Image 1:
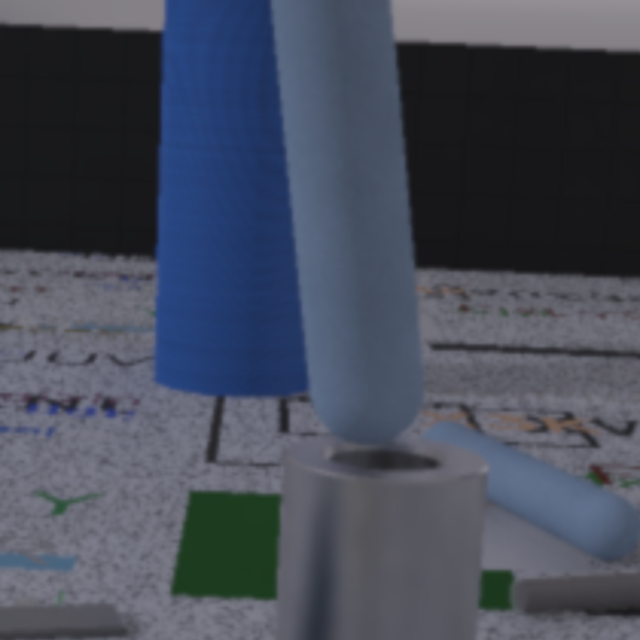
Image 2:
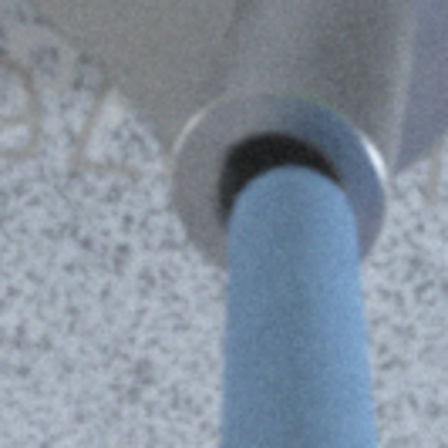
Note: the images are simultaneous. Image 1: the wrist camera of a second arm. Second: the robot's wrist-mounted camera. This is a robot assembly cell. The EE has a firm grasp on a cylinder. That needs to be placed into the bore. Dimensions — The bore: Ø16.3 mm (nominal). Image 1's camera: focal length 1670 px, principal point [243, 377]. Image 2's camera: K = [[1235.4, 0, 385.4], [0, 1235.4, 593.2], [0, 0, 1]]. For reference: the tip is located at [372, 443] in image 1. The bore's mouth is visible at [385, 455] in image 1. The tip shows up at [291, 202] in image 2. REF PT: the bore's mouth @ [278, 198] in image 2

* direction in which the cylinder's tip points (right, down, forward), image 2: [-0.07, -0.72, 0.69]
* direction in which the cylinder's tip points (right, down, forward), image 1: [0.10, 0.98, 0.17]
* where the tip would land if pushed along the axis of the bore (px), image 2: [293, 195]

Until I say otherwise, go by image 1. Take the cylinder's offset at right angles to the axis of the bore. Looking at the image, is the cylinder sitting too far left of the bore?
Yes

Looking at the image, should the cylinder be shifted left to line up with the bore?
No

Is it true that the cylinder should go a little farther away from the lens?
Yes

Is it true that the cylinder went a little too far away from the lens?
No
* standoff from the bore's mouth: 2 mm
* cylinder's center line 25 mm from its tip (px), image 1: [355, 267]
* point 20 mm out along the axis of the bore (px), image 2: [254, 279]
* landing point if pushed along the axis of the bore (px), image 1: [371, 456]
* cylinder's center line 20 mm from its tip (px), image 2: [294, 287]

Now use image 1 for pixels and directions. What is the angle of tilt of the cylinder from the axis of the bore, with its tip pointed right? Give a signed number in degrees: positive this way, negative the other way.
8
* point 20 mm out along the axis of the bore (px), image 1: [394, 315]
